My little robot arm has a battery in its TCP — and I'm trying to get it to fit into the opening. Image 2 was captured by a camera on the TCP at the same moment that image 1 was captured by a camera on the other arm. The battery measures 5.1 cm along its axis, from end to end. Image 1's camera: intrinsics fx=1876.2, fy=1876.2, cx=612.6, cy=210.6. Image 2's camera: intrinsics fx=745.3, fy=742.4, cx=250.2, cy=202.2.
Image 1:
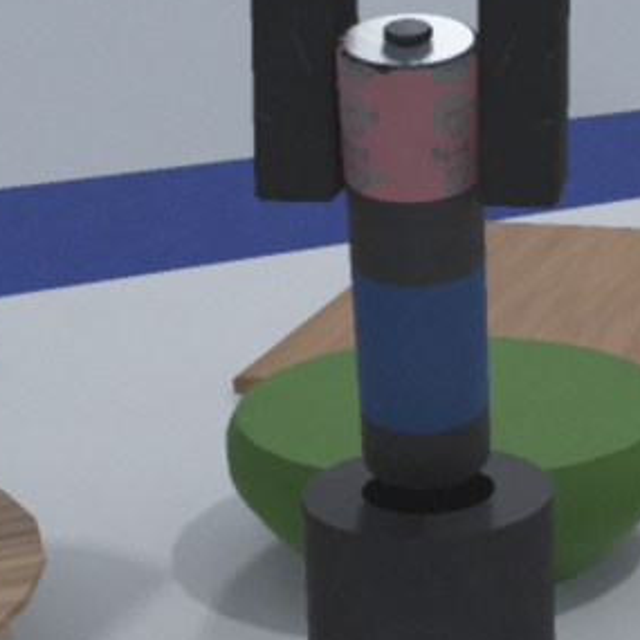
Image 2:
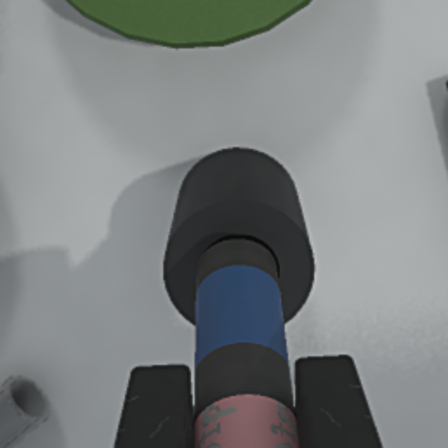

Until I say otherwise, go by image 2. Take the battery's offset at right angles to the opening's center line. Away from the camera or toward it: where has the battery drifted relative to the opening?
Toward it
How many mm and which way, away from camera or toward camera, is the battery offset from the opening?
2 mm toward the camera.
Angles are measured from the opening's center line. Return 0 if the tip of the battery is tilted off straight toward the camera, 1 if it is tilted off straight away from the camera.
0
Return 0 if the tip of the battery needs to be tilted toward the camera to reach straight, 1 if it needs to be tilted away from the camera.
1
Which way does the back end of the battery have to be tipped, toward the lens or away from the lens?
Toward the lens
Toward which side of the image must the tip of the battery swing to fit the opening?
Right
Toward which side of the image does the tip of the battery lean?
Left
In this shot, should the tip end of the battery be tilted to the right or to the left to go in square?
It should be tilted to the right.
